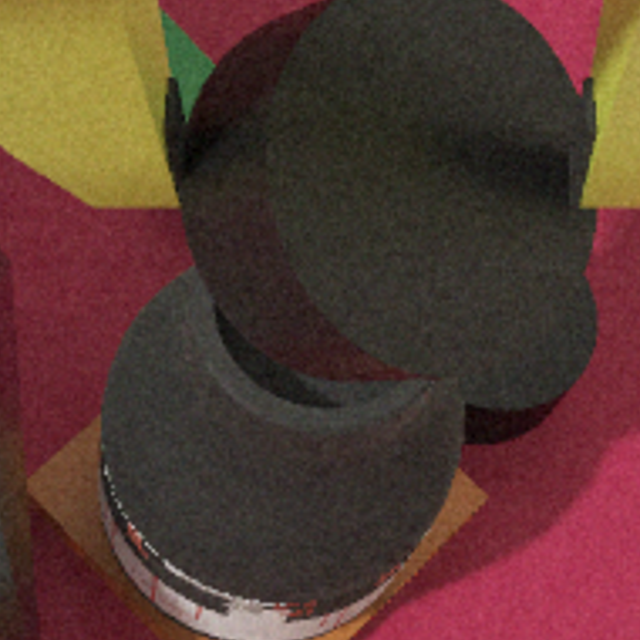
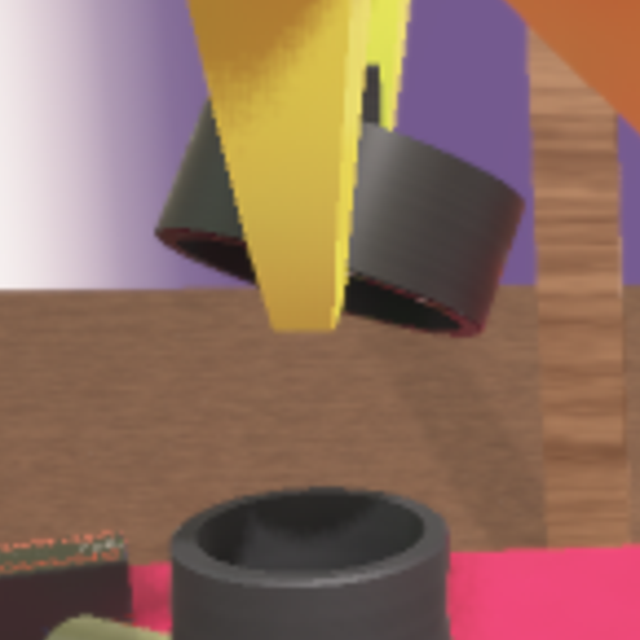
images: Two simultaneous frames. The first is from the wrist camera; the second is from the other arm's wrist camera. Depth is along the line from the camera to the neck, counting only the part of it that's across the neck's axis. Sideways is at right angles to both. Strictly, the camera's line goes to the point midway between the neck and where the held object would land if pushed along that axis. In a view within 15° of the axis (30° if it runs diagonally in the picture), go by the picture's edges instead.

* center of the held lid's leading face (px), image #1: [345, 193]
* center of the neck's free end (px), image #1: [323, 304]
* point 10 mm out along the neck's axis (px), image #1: [336, 268]
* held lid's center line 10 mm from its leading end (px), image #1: [406, 180]
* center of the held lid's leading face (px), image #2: [322, 287]
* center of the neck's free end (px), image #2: [313, 531]
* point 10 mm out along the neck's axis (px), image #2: [312, 450]
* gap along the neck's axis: 0.0301 m
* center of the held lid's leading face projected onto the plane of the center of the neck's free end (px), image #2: [323, 537]
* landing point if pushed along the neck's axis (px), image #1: [305, 314]

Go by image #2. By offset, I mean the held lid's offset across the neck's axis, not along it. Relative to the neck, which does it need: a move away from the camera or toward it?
away

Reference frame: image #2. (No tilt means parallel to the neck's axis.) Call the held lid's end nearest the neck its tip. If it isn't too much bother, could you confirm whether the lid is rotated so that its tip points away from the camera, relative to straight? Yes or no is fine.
No

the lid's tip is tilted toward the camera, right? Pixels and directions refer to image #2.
yes

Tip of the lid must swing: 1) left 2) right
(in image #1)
2
